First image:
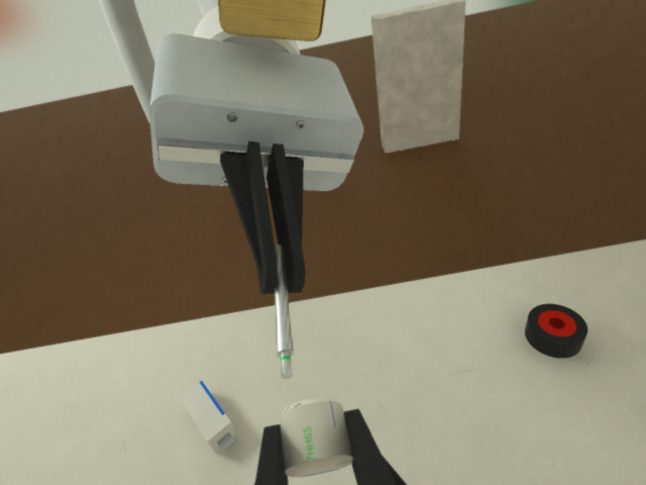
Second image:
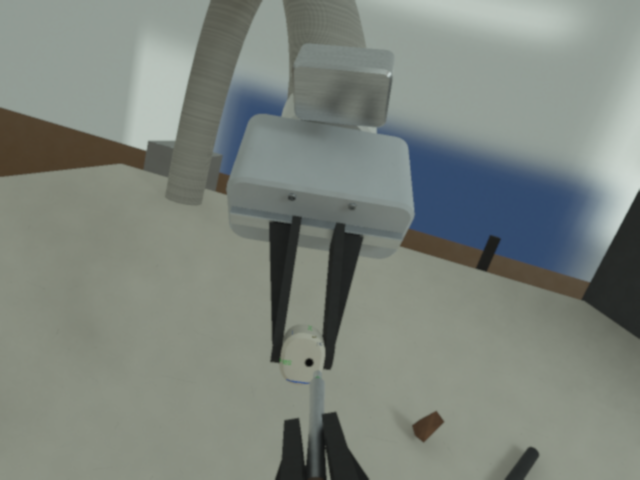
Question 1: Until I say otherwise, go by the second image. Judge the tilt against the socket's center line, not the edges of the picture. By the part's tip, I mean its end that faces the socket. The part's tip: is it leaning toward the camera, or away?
toward
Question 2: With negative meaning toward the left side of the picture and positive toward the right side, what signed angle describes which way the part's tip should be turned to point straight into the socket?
-4°
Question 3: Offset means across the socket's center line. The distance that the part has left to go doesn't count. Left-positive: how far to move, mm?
3.1 mm
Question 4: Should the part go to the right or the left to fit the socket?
It should go to the left.
